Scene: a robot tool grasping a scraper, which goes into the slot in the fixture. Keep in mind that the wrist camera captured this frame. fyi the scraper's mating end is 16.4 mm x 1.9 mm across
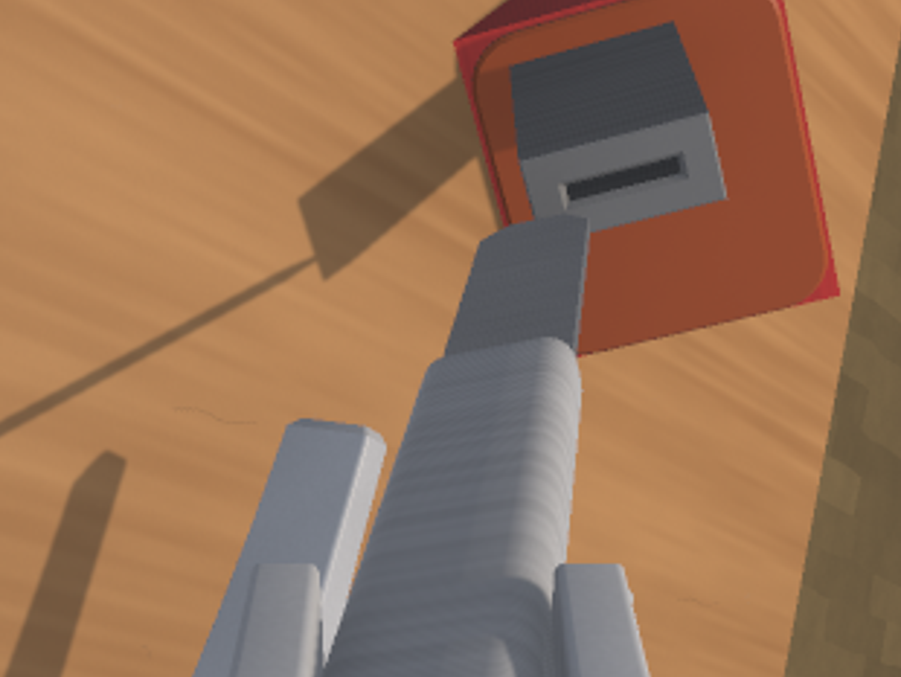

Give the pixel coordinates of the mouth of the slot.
x=623, y=181
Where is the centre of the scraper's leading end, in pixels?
x=537, y=222
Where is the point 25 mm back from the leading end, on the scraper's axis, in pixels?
x=527, y=266
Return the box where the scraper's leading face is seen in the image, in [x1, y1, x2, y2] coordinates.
[510, 213, 565, 230]
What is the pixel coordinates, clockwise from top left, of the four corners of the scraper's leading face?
x=510, y=224, x=564, y=213, x=565, y=219, x=511, y=230
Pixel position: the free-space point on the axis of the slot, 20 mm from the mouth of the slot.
x=635, y=232
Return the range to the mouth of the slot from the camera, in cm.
28.3 cm
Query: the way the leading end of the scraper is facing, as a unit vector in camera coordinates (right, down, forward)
[0.20, -0.34, 0.92]
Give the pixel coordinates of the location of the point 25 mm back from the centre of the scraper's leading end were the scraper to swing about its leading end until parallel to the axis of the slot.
x=545, y=289
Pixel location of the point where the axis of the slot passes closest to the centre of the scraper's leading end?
x=623, y=182
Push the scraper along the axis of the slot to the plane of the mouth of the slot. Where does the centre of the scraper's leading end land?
x=537, y=220
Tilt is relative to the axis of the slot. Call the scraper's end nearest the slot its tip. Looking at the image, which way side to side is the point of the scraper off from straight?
Right
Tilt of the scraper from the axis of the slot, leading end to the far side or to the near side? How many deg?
9 deg to the far side
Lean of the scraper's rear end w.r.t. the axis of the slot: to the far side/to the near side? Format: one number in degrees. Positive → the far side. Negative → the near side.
-9
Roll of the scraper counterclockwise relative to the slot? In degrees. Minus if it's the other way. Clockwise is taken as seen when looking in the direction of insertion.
-1
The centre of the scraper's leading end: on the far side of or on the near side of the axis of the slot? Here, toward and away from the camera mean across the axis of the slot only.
far side
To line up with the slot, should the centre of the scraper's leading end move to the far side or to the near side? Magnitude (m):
0.0038 m to the near side
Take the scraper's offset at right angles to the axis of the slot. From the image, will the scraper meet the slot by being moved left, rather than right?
No
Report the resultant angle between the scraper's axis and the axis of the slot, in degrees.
10
